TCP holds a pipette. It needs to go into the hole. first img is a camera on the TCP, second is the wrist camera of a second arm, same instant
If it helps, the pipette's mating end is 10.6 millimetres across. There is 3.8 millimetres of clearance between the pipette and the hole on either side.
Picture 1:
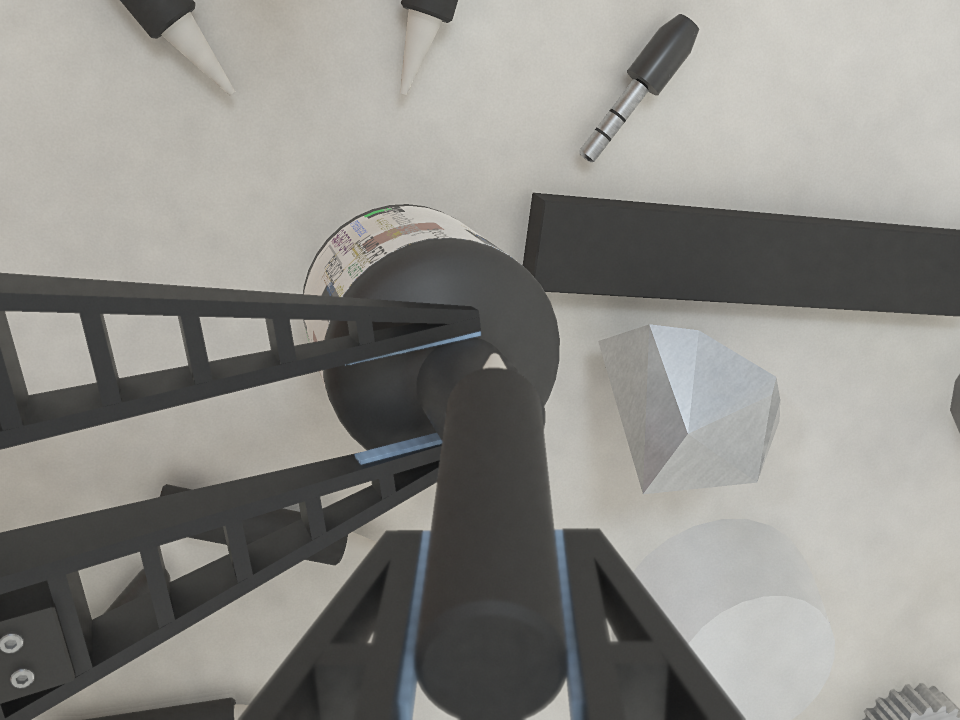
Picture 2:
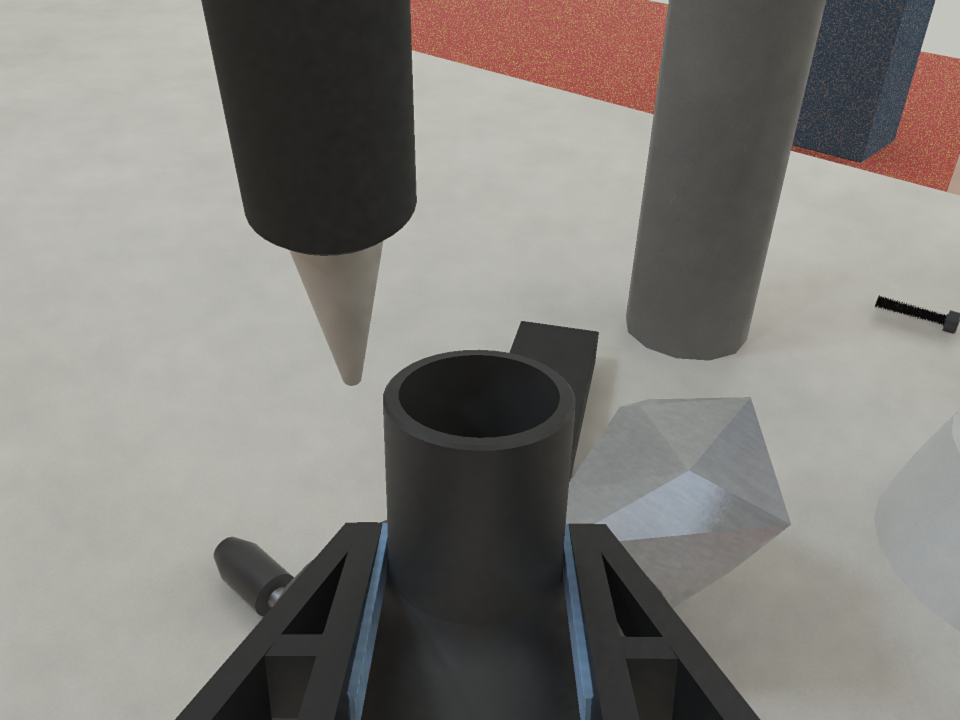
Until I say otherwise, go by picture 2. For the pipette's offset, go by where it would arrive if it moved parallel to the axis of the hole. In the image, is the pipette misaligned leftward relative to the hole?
Yes
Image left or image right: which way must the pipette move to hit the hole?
Image right
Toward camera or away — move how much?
2.0 mm toward the camera.
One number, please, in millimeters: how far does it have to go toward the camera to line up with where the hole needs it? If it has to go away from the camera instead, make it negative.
+2.0 mm
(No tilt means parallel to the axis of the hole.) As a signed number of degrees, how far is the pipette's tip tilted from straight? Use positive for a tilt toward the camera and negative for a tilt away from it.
-17°
